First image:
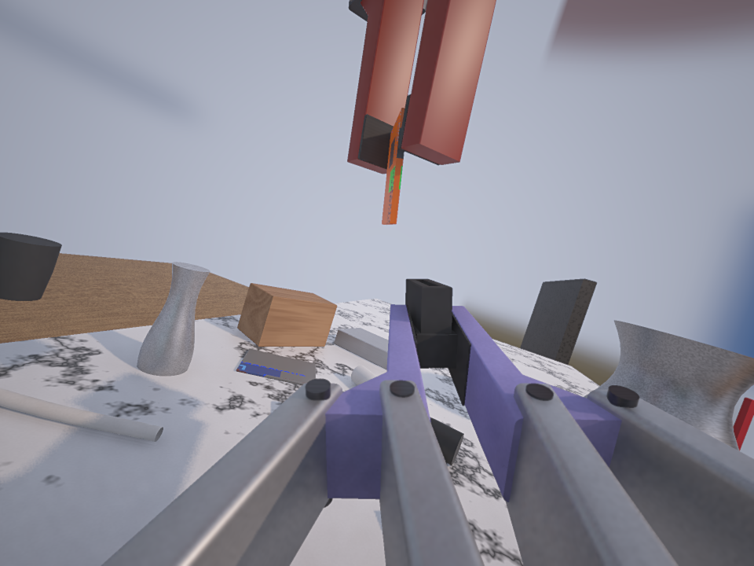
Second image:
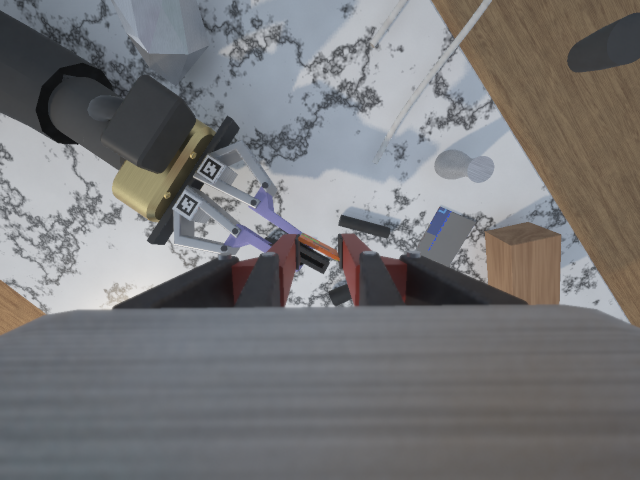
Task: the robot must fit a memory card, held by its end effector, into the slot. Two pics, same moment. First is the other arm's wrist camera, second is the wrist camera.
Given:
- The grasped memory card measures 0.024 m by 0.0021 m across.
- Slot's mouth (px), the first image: [425, 282]
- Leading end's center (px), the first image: [388, 224]
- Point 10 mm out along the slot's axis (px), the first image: [426, 252]
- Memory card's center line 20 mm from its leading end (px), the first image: [394, 161]
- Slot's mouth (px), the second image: [307, 258]
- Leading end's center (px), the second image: [319, 242]
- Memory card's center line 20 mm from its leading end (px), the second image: [319, 246]
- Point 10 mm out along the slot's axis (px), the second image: [308, 260]
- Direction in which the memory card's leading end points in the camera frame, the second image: [0.00, -0.11, 0.99]
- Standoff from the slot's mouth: 19 mm
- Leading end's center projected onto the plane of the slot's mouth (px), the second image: [315, 240]
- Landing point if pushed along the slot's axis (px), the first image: [387, 282]
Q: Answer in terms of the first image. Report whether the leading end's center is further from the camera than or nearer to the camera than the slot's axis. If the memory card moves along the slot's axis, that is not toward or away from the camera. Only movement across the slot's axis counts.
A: Nearer
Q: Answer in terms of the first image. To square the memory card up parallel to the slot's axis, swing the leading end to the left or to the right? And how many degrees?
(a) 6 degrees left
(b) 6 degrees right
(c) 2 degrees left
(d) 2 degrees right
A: b
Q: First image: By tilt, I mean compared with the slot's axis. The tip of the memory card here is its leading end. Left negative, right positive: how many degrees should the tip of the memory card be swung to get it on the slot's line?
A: 6°
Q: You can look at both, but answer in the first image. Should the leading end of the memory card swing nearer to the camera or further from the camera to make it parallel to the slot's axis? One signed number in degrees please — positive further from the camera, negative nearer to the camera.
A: -4
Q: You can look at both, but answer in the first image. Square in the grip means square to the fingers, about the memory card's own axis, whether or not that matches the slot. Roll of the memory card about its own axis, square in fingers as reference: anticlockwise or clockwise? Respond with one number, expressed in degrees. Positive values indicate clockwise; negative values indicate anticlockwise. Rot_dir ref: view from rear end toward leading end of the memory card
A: 29
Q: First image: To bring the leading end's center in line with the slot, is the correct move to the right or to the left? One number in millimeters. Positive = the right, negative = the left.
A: 13
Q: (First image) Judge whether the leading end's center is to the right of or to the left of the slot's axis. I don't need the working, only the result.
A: Left
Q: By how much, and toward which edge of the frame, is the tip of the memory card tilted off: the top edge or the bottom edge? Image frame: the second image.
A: 2° toward the top edge
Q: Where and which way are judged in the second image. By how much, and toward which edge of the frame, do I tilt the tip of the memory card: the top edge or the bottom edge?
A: 2° toward the bottom edge
